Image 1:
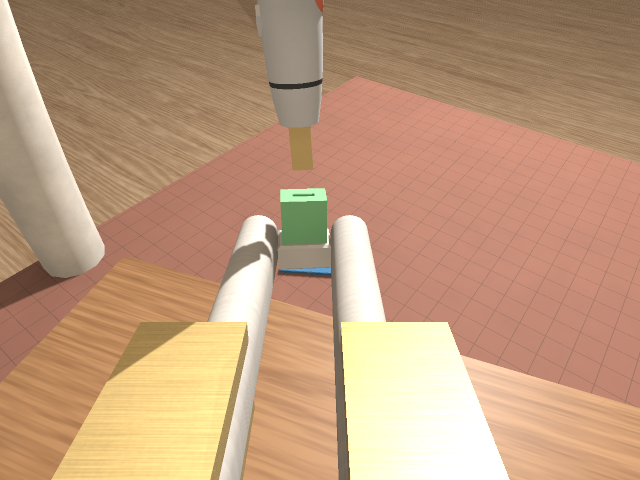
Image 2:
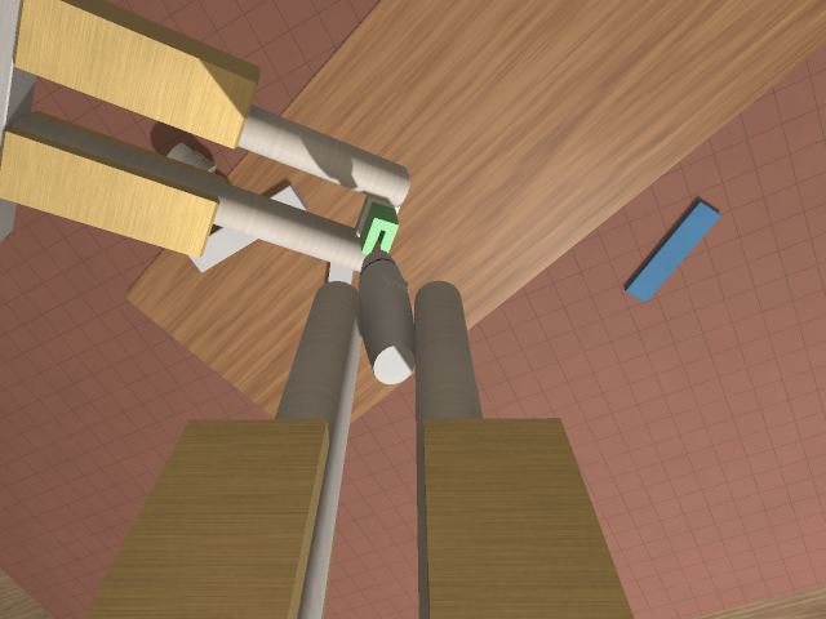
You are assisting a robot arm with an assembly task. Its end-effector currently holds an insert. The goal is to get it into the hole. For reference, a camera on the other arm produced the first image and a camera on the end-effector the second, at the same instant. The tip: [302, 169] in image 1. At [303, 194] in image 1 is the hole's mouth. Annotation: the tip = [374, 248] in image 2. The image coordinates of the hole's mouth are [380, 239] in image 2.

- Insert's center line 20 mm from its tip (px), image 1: [297, 101]
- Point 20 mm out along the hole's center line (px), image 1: [302, 131]
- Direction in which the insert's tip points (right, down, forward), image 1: [0.05, 0.86, 0.51]
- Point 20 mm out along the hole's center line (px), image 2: [383, 265]
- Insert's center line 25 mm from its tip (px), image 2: [379, 280]
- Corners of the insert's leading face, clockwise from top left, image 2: [376, 240], [379, 241], [372, 256], [369, 255]
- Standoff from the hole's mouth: 9.5 mm
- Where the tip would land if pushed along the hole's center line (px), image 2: [372, 236]
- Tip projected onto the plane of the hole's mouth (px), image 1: [303, 198]

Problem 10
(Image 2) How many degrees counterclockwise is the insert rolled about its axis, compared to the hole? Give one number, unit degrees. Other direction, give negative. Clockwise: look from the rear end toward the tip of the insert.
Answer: -5

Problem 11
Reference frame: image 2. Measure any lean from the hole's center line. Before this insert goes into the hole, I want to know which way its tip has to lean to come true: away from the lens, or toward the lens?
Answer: Toward the lens

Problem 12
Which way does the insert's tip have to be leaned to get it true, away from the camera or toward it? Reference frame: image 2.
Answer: Toward

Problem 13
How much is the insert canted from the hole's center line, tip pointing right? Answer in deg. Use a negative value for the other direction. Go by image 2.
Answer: -1

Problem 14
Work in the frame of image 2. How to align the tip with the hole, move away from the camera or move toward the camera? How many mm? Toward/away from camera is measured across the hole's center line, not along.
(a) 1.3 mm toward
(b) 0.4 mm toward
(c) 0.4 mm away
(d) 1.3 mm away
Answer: d

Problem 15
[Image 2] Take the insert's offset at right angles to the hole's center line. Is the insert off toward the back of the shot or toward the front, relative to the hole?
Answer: Toward the front

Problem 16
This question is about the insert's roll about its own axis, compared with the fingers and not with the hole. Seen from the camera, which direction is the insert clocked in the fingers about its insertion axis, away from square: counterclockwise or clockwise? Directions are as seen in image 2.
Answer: clockwise

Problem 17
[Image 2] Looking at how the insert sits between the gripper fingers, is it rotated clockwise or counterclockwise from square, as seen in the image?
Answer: Clockwise
